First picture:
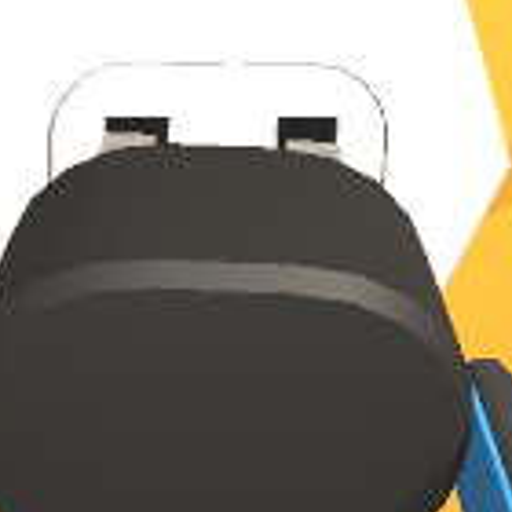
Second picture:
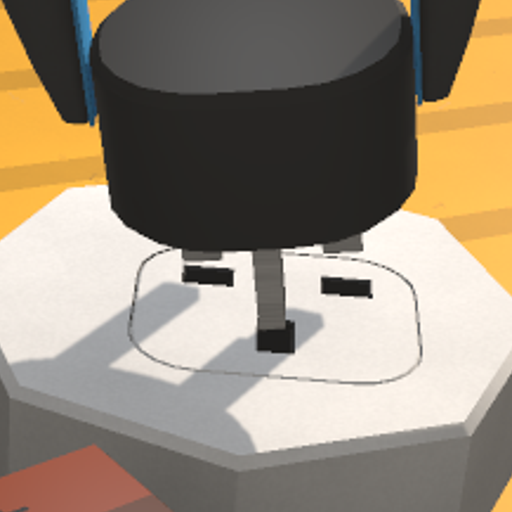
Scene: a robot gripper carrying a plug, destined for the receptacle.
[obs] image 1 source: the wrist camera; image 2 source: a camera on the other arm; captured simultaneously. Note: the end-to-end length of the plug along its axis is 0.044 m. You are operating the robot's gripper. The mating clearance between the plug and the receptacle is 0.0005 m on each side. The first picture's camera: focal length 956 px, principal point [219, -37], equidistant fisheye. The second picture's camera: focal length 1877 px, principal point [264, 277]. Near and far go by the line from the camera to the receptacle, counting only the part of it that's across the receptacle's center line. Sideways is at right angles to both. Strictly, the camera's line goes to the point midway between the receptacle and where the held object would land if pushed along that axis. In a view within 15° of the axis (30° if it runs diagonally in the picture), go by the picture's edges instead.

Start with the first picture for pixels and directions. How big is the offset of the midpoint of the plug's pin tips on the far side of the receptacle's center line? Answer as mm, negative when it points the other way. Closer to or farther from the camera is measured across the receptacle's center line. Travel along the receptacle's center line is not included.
-0.5

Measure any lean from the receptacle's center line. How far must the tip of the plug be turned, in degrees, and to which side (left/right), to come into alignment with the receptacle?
11 degrees, left

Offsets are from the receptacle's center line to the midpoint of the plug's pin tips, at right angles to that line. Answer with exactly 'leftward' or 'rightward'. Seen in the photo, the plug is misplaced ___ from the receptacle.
leftward

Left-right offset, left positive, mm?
0.7 mm

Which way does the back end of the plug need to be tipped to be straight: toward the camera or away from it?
The back end needs to be tipped toward the camera.
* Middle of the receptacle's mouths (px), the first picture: [218, 208]
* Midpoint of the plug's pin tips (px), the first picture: [217, 219]
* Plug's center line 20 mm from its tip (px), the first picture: [215, 307]
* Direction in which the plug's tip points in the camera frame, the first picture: [0.01, -0.23, 0.97]
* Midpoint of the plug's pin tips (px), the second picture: [272, 286]
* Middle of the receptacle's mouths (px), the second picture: [276, 311]
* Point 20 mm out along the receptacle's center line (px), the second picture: [288, 194]
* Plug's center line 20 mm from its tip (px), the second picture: [262, 175]
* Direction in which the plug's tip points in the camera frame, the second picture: [0.08, 0.82, 0.57]
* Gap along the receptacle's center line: 4.1 mm
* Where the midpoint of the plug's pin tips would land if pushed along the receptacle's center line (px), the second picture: [270, 310]
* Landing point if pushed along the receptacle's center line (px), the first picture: [212, 207]

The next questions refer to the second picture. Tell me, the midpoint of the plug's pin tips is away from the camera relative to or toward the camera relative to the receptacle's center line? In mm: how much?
0.2 mm away

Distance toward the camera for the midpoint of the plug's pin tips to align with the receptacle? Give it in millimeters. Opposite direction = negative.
0.2

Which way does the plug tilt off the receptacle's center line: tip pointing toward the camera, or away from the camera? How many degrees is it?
7° away

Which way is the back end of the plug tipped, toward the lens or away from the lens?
Toward the lens
